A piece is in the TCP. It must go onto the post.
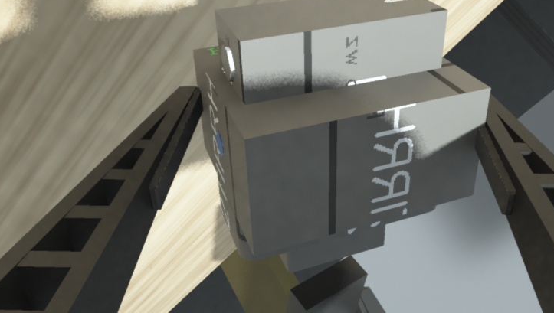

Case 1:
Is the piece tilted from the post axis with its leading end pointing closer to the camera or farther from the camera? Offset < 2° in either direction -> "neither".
Closer

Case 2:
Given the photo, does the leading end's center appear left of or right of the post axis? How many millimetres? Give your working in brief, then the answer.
Leading end at (328, 244), post at (329, 281)
Gap along the axis ≈ 11.9 mm
Pushed straight on, it lands at (321, 273)
Its miss has a component of 9.4 px left
Scale that way ≈ 4.1 px/mm
Offset = 9.4 / 4.1 = 2.3 mm
Answer: 2.3 mm left

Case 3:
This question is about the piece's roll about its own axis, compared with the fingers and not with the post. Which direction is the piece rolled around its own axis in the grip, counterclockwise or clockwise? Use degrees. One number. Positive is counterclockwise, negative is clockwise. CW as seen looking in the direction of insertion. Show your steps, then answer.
Across its leading end, its midline runs from (280, 257) to (374, 231)
Square in the fingers, that would run from (277, 243) to (379, 244)
So it's rolled about 24° counterclockwise
Answer: 24

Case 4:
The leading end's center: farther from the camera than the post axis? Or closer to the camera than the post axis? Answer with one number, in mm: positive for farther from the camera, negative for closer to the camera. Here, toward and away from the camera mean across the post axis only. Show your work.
Leading end at (328, 244), post at (329, 281)
Gap along the axis ≈ 11.9 mm
Pushed straight on, it lands at (321, 273)
Its miss has a component of 5.3 px farther from the camera
Scale that way ≈ 3.43 px/mm
Offset = 5.3 / 3.43 = 1.5 mm
Answer: 1.5

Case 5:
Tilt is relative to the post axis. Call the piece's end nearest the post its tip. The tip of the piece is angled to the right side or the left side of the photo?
It is angled to the right side.

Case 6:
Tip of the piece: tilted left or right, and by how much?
Right by 9°

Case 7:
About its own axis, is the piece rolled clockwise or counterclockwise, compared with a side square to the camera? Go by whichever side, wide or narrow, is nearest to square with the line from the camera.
Counterclockwise

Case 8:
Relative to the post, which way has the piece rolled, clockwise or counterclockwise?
Clockwise

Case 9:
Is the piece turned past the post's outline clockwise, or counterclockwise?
clockwise
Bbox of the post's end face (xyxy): [289, 254, 367, 310]
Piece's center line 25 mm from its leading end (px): (329, 153)
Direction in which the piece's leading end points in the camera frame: [0.01, 0.86, 0.50]
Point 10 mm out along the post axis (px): (335, 256)
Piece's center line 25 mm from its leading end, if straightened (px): (345, 168)
